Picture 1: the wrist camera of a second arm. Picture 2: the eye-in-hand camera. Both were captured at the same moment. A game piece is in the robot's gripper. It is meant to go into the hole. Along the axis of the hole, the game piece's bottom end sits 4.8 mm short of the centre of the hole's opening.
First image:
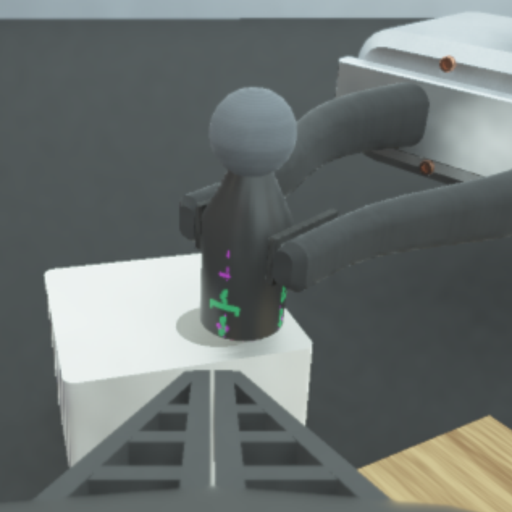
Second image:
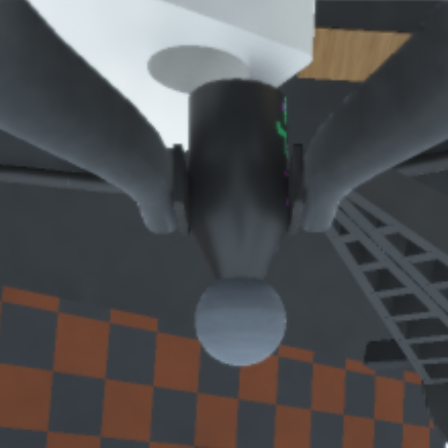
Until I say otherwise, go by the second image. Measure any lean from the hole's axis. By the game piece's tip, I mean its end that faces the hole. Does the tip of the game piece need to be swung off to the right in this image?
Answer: Yes.
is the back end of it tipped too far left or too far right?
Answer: right
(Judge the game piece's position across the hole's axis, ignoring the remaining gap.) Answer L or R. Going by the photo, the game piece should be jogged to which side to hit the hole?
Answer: L
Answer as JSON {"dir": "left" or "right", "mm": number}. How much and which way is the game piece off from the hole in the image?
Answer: {"dir": "right", "mm": 8}
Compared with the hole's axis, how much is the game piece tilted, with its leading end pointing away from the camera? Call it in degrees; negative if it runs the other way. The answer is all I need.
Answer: -2
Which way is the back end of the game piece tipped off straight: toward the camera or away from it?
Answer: The back end is tipped away from the camera.
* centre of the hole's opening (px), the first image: (217, 325)
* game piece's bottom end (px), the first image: (241, 318)
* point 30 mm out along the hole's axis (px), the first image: (219, 202)
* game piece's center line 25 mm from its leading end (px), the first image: (247, 216)
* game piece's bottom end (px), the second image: (237, 99)
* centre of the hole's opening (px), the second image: (199, 72)
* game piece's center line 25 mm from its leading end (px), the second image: (239, 227)
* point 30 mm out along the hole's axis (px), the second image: (189, 223)
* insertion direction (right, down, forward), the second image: [0.04, -0.99, 0.16]
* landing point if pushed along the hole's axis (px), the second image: (238, 75)
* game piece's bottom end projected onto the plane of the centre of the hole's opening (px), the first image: (240, 337)
